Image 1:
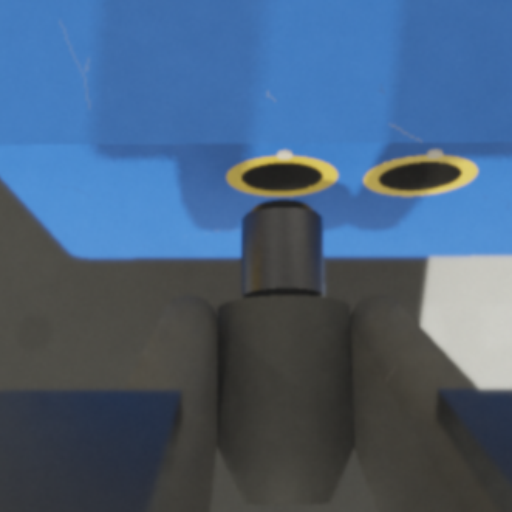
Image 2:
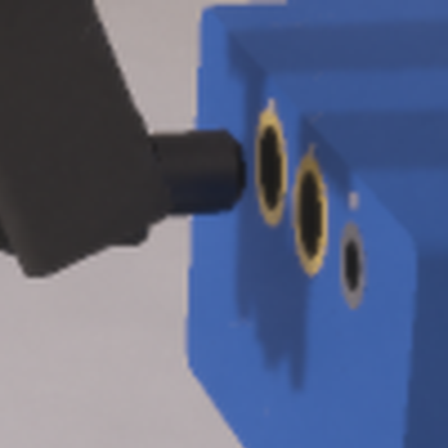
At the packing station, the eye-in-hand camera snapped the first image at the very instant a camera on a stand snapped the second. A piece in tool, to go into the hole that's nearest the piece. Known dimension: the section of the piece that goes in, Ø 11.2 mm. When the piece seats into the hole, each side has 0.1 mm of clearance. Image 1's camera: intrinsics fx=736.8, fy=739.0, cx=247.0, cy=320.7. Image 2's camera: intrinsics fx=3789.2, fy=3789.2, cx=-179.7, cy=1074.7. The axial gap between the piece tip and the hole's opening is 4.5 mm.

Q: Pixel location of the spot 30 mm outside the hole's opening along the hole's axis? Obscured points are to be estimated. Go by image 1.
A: (284, 394)
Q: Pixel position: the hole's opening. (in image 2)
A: (270, 167)
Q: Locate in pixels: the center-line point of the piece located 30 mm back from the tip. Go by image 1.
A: (285, 429)
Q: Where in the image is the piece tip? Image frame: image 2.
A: (238, 170)
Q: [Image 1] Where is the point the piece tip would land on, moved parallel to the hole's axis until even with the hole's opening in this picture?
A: (281, 177)
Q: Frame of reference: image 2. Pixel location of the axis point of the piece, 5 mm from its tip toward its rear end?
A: (202, 172)
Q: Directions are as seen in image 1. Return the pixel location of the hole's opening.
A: (281, 177)
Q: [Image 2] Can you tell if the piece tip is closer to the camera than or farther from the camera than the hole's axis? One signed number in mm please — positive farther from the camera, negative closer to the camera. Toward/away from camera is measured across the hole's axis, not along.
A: +0.1
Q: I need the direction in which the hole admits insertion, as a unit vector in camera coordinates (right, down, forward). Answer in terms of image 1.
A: [0.00, -0.99, 0.17]
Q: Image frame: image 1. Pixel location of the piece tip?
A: (281, 209)
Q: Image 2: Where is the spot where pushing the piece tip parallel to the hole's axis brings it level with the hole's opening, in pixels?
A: (270, 167)
